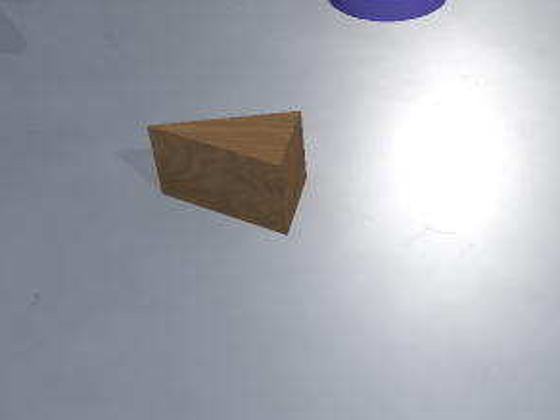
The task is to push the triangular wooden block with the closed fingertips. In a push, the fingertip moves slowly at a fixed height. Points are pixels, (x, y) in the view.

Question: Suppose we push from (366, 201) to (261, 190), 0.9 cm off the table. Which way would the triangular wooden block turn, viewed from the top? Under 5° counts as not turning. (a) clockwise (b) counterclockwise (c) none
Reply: c

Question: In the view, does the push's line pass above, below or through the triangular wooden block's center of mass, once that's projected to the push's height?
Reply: Through it

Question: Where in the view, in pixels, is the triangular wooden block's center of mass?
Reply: (247, 168)

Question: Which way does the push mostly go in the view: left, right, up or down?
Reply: left
